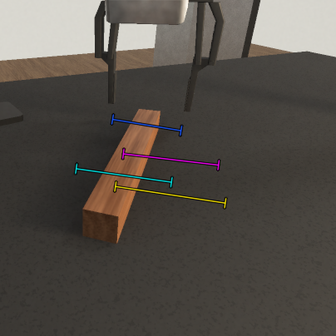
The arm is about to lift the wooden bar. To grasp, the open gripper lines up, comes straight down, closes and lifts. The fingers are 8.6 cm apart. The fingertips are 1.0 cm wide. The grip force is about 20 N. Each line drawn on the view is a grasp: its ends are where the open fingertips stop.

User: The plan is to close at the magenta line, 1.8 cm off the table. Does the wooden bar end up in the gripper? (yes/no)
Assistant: no
